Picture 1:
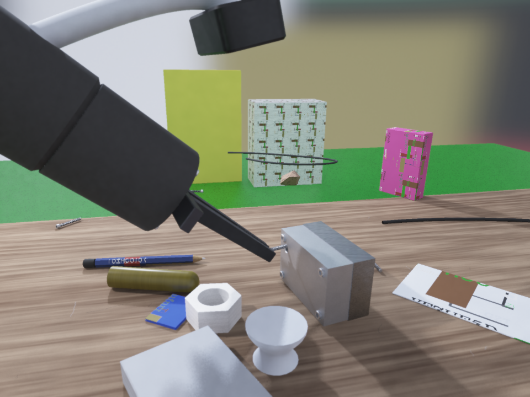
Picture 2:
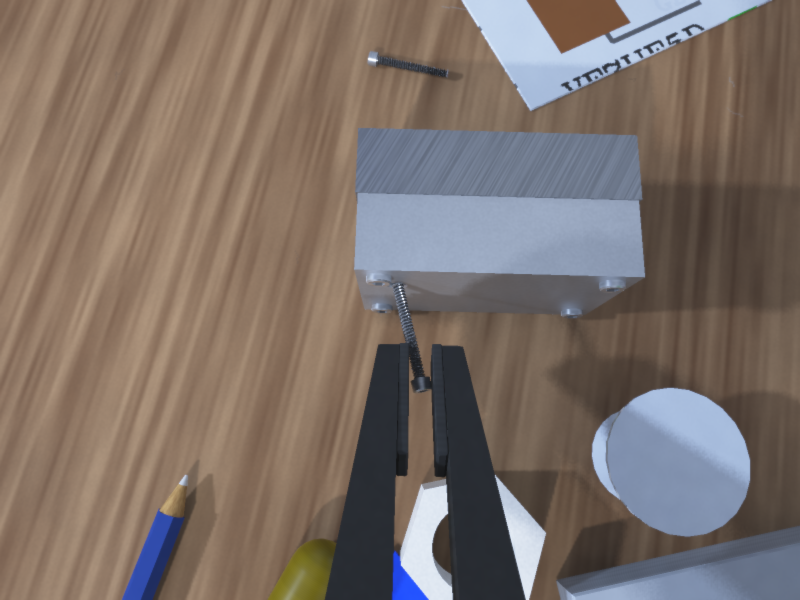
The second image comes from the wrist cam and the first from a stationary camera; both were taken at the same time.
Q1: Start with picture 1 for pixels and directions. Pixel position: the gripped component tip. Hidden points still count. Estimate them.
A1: (286, 246)
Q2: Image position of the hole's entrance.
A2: (286, 249)
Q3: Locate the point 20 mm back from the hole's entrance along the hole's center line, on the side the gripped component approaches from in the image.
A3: (262, 254)
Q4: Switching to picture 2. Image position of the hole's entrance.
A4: (396, 285)
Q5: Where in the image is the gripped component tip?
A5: (397, 284)
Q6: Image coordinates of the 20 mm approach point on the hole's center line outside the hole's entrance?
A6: (394, 364)
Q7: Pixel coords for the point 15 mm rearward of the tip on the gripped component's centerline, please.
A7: (411, 341)
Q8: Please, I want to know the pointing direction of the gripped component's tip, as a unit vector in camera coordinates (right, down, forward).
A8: [-0.22, -0.92, 0.31]
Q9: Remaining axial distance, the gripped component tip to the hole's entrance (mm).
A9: 0 mm
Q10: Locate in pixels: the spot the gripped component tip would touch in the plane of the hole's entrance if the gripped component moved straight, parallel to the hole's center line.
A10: (397, 282)
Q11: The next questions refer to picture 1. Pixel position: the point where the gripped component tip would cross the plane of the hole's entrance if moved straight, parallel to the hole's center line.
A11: (286, 246)
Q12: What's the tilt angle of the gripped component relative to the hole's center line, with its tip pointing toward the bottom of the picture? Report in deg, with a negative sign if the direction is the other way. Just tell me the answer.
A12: -3
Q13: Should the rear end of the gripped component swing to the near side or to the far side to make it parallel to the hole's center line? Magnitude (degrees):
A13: 15° to the far side
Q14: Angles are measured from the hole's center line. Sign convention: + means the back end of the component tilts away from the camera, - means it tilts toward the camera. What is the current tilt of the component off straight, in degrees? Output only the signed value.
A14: -15
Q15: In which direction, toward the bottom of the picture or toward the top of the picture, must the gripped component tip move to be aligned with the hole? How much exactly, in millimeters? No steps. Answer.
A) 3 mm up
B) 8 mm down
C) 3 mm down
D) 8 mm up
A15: C
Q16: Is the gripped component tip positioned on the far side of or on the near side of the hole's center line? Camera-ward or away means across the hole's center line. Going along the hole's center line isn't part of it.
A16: Near side
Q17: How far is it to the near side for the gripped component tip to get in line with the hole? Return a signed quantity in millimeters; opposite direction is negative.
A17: -2
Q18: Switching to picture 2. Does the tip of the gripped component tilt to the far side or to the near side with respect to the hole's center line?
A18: Far side
